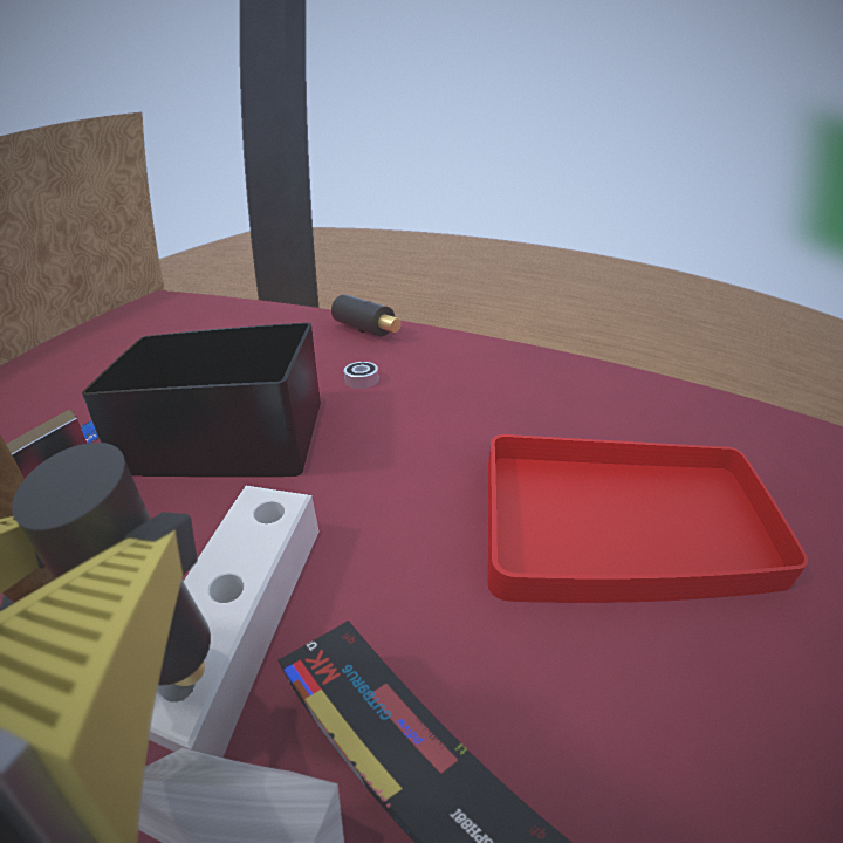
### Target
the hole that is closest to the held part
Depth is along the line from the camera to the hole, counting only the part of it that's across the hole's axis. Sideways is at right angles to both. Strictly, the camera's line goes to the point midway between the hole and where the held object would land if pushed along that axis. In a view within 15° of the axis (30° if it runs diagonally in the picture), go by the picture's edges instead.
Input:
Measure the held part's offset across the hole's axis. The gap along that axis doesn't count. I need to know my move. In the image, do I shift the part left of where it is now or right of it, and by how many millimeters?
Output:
Left of it, 6.8 mm
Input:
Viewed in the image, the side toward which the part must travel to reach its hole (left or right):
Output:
Left
